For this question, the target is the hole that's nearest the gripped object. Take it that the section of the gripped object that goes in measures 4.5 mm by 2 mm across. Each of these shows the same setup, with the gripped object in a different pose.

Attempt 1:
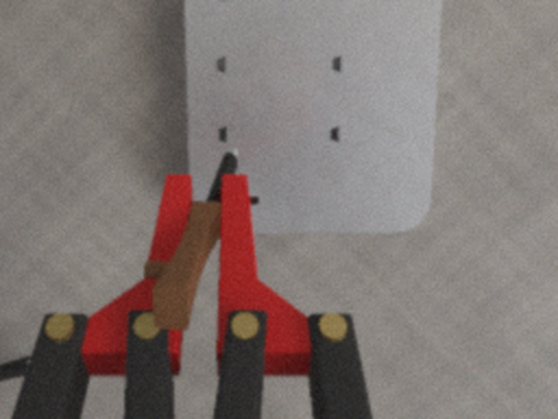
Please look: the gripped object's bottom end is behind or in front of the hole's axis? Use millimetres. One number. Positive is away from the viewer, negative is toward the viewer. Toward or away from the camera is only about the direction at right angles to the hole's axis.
-1
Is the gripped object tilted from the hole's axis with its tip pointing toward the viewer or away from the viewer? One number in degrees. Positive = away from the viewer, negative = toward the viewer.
-3
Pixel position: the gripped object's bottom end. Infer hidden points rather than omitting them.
(233, 153)
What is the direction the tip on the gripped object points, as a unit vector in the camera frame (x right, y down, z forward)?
[0.15, -0.26, 0.95]
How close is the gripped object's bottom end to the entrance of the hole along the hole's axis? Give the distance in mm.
16 mm

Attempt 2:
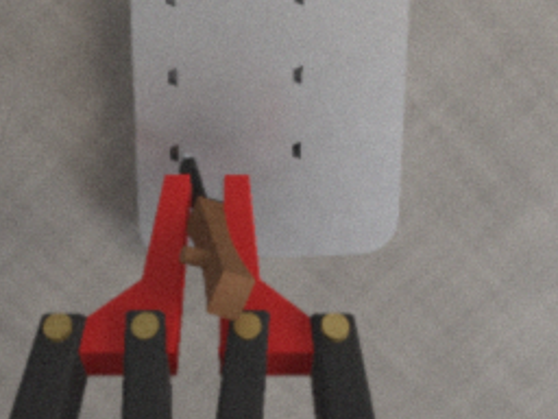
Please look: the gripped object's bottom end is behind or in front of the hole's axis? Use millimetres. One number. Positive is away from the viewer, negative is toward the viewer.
1
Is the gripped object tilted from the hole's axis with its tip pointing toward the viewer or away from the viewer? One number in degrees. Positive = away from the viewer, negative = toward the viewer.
1
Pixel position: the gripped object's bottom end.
(184, 159)
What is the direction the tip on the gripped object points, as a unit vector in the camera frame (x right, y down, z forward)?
[-0.21, -0.20, 0.96]
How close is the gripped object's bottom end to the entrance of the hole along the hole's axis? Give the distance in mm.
1 mm

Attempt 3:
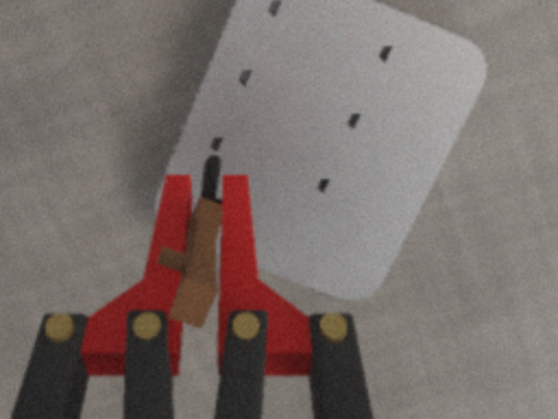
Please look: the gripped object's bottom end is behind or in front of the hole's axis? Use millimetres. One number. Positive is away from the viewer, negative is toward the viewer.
0
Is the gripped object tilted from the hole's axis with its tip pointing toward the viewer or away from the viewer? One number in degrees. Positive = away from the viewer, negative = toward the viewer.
0
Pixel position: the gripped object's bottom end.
(213, 156)
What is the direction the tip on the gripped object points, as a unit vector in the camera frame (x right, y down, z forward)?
[0.00, -0.23, 0.97]
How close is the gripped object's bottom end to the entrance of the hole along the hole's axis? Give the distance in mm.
9 mm

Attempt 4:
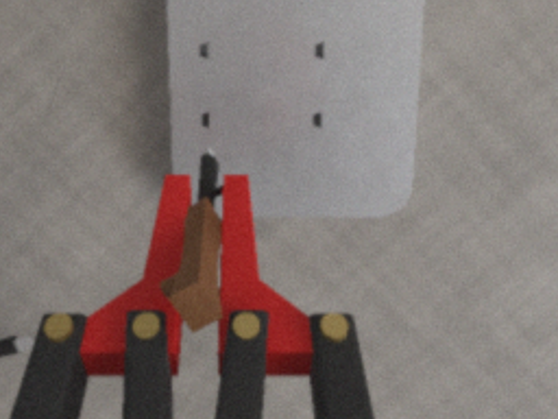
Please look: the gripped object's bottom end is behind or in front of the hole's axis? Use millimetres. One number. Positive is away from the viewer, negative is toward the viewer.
3
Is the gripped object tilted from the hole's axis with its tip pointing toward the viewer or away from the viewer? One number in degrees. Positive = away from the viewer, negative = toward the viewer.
0
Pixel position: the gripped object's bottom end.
(210, 154)
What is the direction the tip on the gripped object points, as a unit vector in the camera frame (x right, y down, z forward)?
[-0.01, -0.25, 0.97]
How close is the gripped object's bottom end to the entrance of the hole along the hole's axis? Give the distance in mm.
17 mm

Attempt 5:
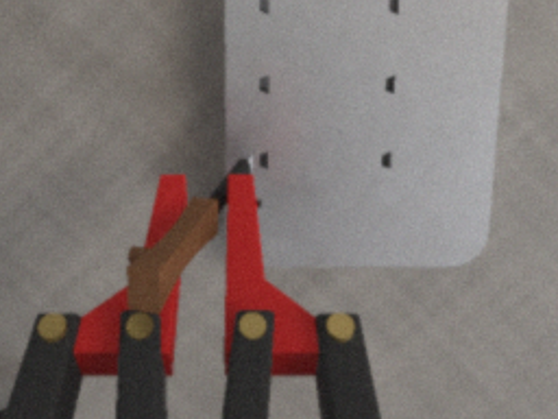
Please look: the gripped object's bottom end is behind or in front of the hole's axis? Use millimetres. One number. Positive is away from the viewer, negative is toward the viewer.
0
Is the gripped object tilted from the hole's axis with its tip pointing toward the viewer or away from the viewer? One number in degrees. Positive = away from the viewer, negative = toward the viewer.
2
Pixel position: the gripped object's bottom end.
(249, 162)
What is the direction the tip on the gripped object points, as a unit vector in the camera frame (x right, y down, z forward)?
[0.28, -0.18, 0.94]
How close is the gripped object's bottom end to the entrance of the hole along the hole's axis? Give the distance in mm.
1 mm

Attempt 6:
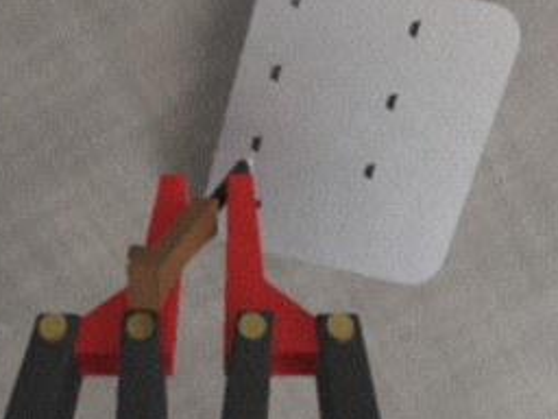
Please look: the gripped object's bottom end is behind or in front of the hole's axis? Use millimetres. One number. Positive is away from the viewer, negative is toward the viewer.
2
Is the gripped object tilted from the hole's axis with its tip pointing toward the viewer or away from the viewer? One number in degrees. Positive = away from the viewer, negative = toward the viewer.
3
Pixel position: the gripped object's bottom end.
(249, 163)
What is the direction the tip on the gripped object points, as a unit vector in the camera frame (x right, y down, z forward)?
[0.28, -0.17, 0.94]
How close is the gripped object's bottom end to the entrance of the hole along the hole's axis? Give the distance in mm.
9 mm
